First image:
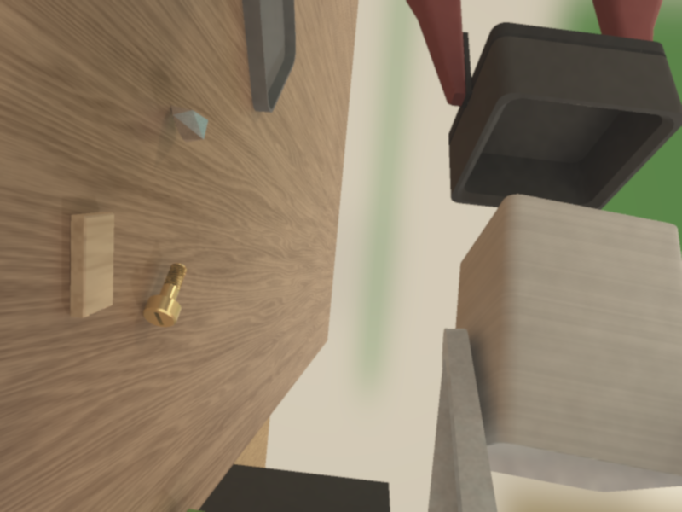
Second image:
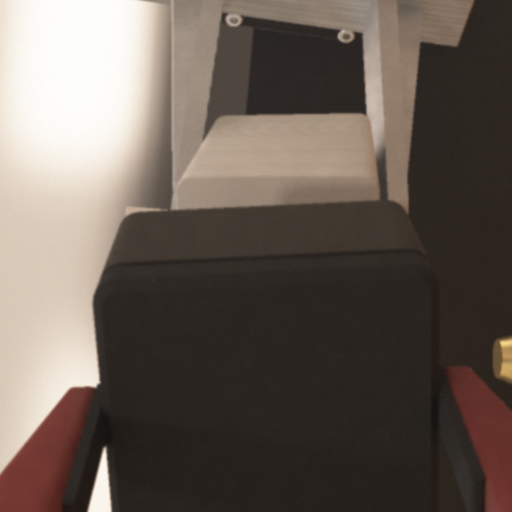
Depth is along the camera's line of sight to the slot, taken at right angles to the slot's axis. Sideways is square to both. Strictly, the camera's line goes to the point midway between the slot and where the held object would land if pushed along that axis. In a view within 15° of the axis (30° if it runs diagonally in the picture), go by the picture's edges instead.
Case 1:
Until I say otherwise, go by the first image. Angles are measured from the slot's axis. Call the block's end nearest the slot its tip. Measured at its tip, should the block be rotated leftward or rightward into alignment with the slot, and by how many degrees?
Leftward, 6°
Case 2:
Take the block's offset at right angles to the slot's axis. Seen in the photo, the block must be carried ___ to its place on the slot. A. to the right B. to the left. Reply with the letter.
A
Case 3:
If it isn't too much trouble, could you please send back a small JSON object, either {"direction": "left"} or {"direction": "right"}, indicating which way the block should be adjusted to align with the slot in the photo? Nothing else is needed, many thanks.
{"direction": "right"}
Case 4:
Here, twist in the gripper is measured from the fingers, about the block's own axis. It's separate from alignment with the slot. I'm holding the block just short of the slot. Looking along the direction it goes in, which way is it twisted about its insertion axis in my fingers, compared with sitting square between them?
Clockwise
